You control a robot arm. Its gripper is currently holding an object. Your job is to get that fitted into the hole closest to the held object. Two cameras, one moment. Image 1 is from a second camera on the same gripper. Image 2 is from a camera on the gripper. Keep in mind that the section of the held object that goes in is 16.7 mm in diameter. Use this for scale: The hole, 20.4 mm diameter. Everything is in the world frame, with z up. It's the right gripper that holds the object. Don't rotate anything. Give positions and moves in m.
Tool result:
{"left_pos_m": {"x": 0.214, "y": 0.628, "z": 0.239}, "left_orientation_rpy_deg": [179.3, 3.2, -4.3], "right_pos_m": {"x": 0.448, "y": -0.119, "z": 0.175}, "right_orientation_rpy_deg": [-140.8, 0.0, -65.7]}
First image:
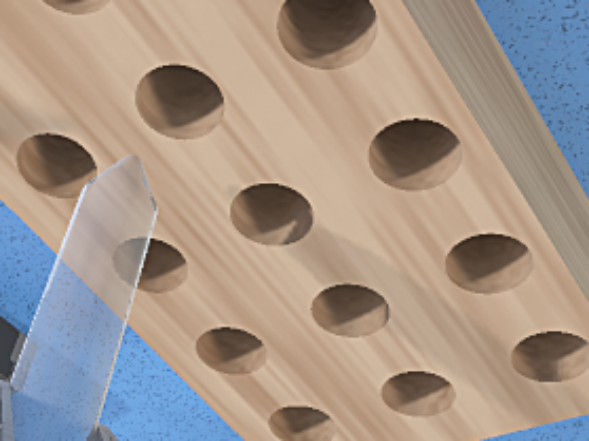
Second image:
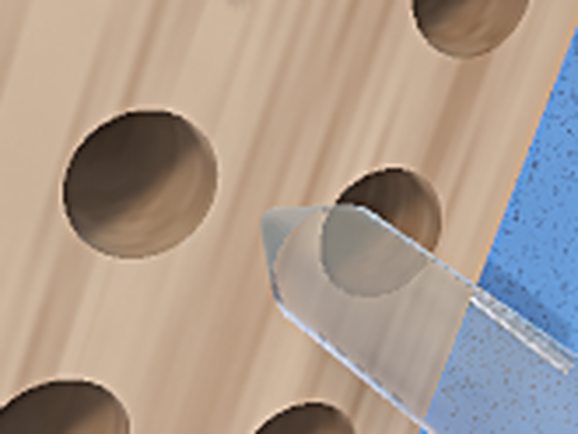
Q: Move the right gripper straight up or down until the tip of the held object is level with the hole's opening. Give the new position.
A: {"x": 0.448, "y": -0.119, "z": 0.163}
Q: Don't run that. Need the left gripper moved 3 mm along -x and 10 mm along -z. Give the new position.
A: {"x": 0.211, "y": 0.628, "z": 0.229}
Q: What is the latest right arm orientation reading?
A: [-140.8, 0.0, -65.7]
